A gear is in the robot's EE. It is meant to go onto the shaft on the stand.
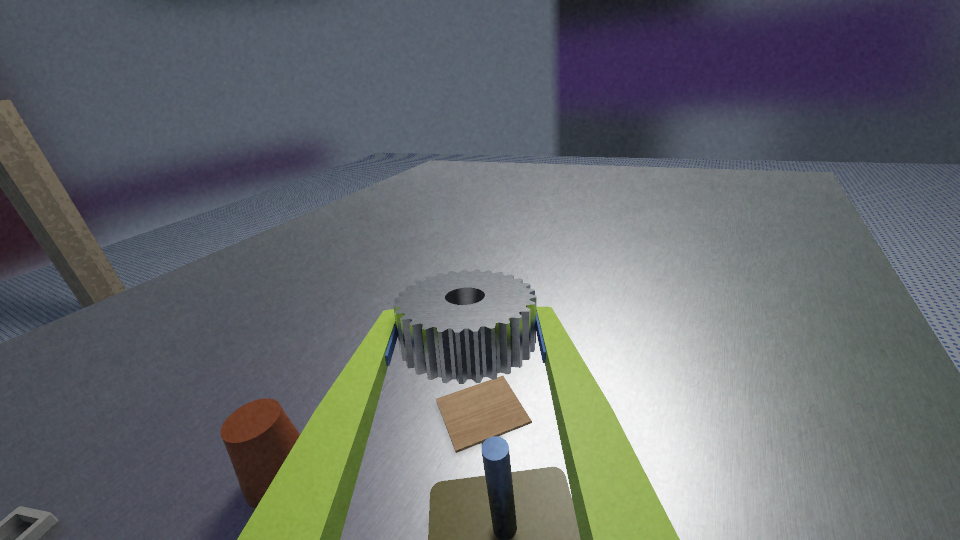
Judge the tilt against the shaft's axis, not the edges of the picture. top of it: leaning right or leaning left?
right

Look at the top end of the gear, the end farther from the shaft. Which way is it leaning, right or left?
Right

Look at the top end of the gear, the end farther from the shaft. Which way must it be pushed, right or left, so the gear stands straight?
Left

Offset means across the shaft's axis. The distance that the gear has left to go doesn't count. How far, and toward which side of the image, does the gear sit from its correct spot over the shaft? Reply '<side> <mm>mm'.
left 5mm

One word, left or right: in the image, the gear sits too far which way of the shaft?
left

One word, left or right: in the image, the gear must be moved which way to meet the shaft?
right

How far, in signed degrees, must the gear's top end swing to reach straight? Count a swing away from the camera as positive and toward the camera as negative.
-6°

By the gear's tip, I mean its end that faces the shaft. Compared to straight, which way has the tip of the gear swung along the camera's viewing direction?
Toward the camera

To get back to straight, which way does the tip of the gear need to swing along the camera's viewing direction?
Away from the camera

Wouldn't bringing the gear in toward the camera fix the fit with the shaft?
No
